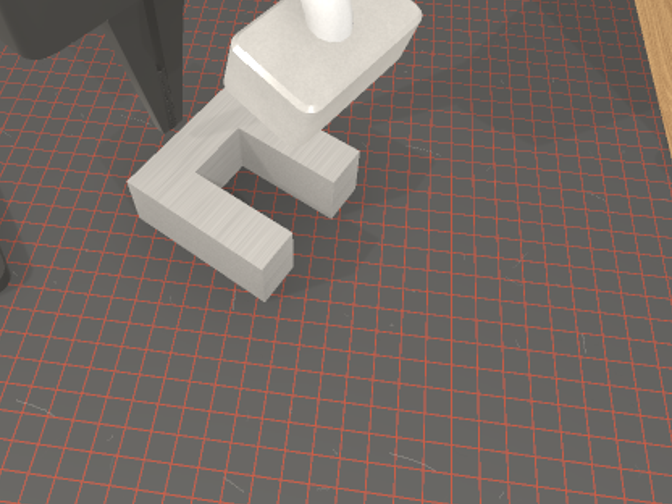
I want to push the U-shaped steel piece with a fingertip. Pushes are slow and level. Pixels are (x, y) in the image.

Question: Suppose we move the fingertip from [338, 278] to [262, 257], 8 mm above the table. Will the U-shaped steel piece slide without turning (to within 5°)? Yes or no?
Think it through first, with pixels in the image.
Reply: In the image, it goes mostly left.
The center of mass is at [239, 180]. Projected to the push's height, it's at [240, 190].
The push's line passes below the center of mass.
Pushing left, below the center of mass, turns it clockwise.
Answer: No
